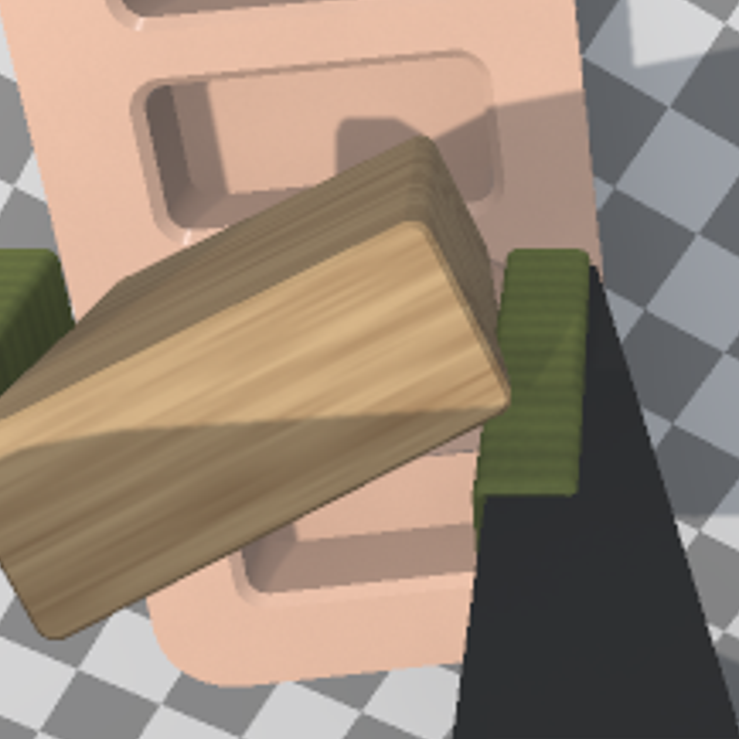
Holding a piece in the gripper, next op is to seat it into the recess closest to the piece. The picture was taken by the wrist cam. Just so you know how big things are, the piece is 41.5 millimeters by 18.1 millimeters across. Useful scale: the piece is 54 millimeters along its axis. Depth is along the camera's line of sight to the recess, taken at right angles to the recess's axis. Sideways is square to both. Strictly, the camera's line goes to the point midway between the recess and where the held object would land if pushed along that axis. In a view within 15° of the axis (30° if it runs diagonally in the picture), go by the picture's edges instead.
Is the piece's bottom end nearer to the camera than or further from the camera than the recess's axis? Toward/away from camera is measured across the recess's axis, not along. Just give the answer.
further

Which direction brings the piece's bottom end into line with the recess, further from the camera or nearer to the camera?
nearer

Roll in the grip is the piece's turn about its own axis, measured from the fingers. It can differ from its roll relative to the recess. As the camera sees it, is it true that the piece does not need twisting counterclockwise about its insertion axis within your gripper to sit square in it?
Yes

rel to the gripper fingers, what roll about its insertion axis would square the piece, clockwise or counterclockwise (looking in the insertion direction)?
clockwise

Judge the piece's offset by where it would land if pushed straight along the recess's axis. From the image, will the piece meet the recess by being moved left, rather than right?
Yes

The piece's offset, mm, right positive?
4.2 mm

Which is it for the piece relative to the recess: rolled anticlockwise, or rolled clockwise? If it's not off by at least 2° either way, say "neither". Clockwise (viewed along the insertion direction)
anticlockwise

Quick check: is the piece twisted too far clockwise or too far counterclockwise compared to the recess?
counterclockwise

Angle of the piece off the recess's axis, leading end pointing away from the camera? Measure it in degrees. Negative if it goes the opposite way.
15

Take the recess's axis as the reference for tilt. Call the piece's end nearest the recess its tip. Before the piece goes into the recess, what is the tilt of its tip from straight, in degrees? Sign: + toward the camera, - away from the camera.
-15°
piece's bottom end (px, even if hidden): (305, 271)
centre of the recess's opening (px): (320, 149)
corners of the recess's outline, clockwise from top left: (136, 91), (477, 58), (496, 204), (168, 237)
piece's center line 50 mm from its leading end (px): (242, 414)
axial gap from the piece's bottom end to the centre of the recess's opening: 19.5 mm
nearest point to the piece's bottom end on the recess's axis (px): (292, 211)
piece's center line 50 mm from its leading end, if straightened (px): (196, 552)
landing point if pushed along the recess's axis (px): (331, 203)
